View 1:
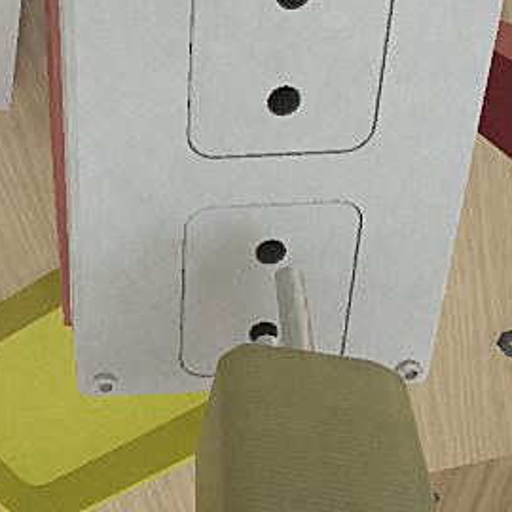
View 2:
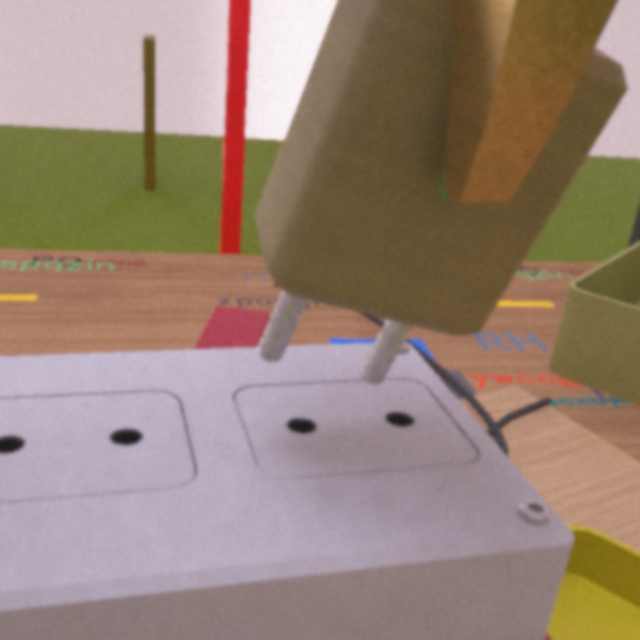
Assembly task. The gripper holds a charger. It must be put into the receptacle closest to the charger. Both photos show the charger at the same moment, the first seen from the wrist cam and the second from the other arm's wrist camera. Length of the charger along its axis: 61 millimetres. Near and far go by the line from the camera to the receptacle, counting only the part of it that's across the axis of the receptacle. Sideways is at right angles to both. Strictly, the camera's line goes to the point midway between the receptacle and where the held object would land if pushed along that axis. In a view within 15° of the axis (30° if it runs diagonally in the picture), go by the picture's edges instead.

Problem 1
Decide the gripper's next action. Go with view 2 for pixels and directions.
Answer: Tilt the charger's back end 17° left and 6° away from the camera, pivoting on its tip. Twist it 3° counterclockwise, as seen from its back end. Shift the charger 7 mm right and 5 mm away from the camera. Then push it straight in.
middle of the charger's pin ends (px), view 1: (277, 308)
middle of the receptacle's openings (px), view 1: (267, 293)
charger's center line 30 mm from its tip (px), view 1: (298, 498)
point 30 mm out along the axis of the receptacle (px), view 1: (328, 427)
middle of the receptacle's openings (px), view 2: (351, 422)
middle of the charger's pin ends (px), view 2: (320, 367)
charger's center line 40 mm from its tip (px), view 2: (424, 153)
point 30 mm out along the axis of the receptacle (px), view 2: (370, 267)
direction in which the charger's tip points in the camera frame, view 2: [-0.37, 0.77, 0.52]
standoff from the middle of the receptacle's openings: 13 mm
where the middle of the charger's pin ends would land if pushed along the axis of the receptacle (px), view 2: (313, 433)
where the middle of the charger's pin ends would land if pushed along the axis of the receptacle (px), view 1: (254, 259)
